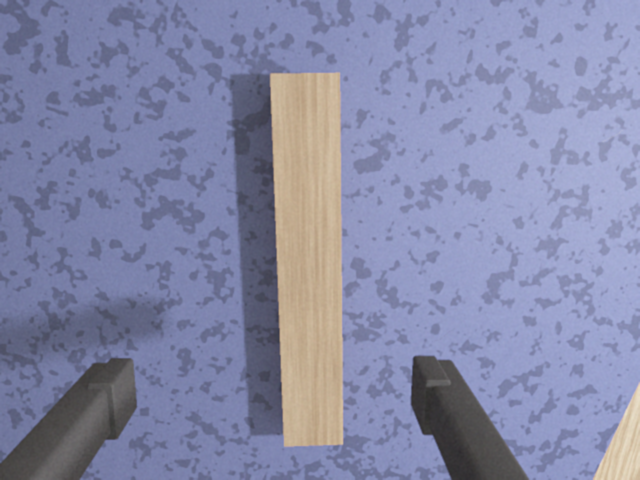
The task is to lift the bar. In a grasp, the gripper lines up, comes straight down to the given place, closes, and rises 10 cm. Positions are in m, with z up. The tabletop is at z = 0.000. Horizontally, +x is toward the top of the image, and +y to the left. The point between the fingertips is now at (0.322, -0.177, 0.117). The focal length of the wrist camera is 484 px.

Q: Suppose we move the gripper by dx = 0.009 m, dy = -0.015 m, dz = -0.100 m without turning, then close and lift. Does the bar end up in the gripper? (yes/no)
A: yes

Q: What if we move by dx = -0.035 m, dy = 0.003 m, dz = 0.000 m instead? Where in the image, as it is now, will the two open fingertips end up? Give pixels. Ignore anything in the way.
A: (136, 478) and (399, 474)

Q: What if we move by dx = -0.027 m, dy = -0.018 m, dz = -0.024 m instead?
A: (209, 416) and (440, 413)

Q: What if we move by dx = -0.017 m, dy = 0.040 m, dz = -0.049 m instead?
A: (83, 364) and (293, 362)

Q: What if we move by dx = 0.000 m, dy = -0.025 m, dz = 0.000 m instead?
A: (214, 382) and (486, 379)

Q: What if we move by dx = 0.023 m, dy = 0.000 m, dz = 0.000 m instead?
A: (130, 317) and (414, 315)

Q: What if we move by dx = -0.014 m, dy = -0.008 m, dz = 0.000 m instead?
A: (163, 421) and (433, 418)
